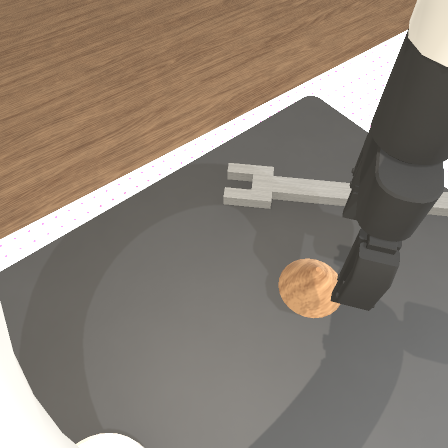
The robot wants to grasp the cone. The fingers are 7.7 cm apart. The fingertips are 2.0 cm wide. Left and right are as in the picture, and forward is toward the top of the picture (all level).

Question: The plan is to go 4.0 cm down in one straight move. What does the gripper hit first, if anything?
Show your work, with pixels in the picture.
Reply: Path of the gripper's tip: (348, 255) to (338, 275)
Height above the table: 7.8 cm to 3.9 cm
Nothing is in the way.
Answer: Nothing
